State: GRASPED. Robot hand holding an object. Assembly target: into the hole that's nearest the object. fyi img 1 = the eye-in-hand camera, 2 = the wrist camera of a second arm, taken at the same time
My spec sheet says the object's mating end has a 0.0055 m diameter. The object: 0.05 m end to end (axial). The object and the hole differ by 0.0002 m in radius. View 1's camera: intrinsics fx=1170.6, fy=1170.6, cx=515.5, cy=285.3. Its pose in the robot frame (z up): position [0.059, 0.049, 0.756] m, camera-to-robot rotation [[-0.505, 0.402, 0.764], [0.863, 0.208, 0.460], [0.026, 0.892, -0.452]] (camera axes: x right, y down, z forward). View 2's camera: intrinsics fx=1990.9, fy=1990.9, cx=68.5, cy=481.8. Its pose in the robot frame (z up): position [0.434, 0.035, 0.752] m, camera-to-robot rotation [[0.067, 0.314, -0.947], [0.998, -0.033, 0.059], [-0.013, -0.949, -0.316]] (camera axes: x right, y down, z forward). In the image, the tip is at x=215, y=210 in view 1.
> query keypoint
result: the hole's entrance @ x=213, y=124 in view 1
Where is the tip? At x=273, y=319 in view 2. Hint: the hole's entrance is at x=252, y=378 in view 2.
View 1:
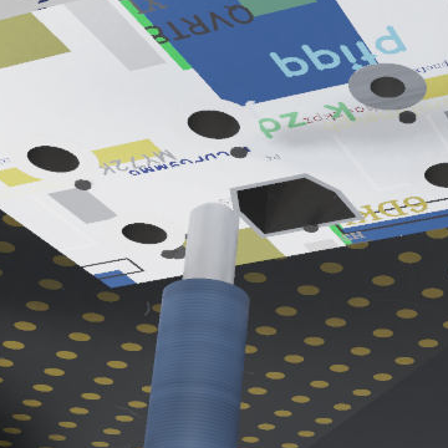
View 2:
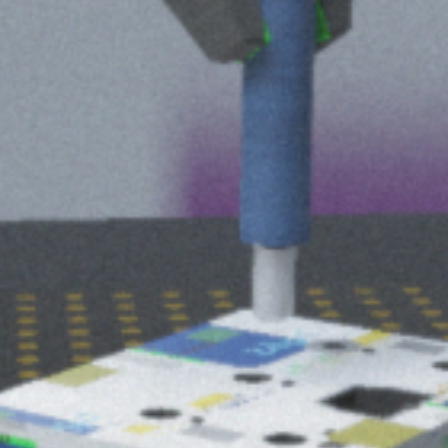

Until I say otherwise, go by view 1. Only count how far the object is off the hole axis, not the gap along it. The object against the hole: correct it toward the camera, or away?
toward the camera
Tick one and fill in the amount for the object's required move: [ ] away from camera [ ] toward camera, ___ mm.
Toward camera, 3.9 mm
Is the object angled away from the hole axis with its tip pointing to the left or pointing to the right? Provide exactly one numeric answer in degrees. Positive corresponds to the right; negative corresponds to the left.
0.0
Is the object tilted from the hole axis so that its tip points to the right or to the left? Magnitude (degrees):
0.0°
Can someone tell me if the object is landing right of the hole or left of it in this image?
It's landing right of it.
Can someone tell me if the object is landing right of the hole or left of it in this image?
It's landing right of it.
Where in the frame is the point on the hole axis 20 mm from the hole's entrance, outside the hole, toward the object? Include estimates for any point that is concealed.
x=196, y=280
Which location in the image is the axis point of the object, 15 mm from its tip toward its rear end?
x=202, y=330
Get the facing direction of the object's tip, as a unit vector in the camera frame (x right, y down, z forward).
[-0.03, -0.89, 0.45]
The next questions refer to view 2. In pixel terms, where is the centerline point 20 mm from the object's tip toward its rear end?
x=276, y=171
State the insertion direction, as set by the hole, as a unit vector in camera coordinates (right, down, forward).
[0.01, 0.95, 0.32]
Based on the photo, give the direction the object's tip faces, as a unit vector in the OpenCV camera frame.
[0.01, 0.95, 0.32]
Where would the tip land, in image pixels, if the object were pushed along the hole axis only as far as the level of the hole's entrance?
x=271, y=384
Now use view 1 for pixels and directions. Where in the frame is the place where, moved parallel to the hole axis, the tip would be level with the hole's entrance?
x=222, y=144
